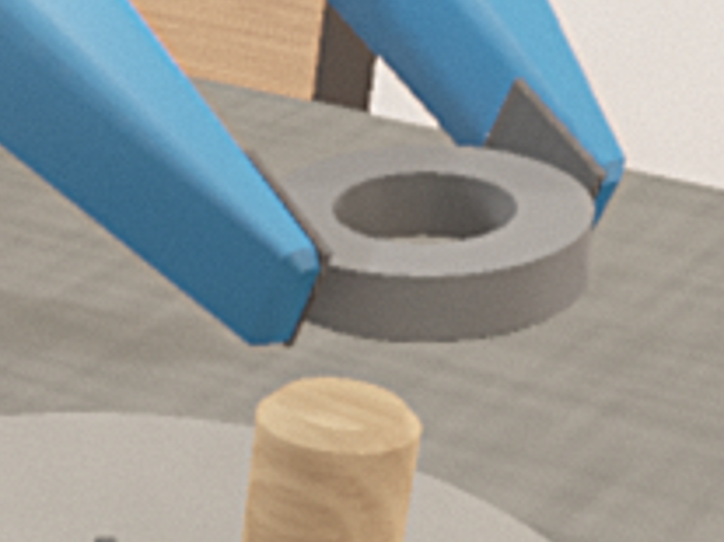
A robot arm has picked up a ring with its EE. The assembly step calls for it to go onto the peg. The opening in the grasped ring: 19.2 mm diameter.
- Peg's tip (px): (340, 403)
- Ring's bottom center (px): (421, 273)
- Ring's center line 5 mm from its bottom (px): (423, 231)
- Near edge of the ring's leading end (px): (414, 344)
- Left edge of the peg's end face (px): (277, 395)
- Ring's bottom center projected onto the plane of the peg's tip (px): (401, 407)
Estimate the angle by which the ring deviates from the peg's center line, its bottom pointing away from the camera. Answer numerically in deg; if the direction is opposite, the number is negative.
5
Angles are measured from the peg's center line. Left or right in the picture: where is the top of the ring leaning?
Left
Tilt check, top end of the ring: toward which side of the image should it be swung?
Right
